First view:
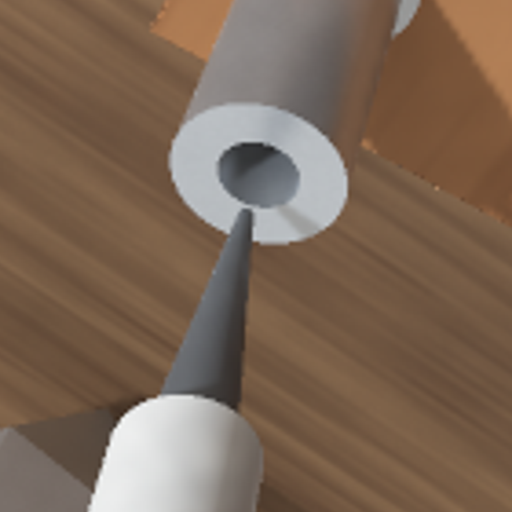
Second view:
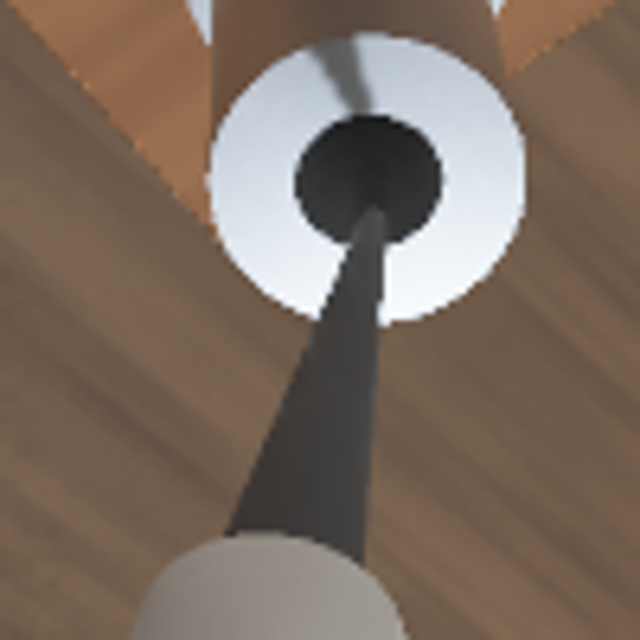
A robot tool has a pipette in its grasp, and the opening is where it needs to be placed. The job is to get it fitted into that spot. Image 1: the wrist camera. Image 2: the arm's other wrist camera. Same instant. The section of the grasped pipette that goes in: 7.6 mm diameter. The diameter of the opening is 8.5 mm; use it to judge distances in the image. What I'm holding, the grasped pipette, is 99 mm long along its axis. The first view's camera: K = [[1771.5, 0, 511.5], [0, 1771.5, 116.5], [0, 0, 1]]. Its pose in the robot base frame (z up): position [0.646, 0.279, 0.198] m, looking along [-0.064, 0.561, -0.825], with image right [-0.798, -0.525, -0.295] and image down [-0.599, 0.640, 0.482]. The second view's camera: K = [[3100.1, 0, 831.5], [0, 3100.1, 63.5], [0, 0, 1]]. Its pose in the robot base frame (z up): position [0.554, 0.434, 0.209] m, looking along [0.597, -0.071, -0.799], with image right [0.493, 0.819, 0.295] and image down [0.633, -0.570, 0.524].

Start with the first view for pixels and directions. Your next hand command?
Tilt the pipette's rear end 3° left and 11° to the far side, pivoting on its tip. Then guide it straight in.
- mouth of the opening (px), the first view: (258, 175)
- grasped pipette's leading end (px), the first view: (246, 214)
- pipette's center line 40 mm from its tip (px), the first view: (180, 481)
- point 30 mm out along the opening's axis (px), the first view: (182, 393)
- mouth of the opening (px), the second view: (369, 182)
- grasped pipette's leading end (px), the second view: (374, 220)
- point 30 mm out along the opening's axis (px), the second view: (394, 432)
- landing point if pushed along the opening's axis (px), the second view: (370, 179)
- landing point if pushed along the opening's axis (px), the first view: (259, 177)
